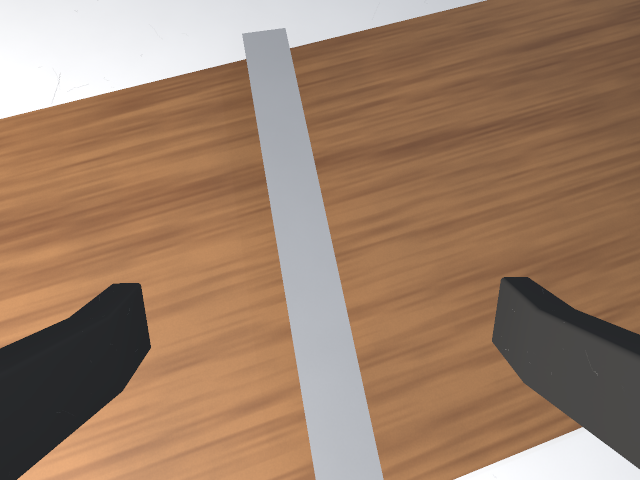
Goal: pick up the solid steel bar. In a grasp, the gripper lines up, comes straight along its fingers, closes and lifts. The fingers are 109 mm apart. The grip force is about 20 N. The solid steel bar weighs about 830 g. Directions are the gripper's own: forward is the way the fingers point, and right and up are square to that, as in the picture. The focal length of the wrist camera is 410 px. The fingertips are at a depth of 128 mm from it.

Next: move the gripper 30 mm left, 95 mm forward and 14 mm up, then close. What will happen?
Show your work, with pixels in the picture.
Open fingertips: [153, 203] and [364, 200]
Their height above the table: 14 mm
Way in: clear.
The fingers overlap it by 11 mm from their tips.
Width at the pads: 28 mm
Once gripped, the pads press on it about 5° from head-on.
Weight: about 830 g
Center of mass: [299, 218]
The pads can hold that.
Answer: It's held firmly, and lifts cleanly.

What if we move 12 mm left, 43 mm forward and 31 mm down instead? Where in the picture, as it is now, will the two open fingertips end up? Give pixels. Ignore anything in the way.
[166, 330] and [417, 325]

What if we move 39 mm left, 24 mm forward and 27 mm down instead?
[78, 349] and [362, 343]

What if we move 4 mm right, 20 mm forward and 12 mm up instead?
[174, 256] and [487, 252]

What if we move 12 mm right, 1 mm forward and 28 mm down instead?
[194, 389] and [518, 382]

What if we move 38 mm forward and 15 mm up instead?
[177, 233] and [459, 229]

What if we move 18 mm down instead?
[154, 365] and [489, 358]
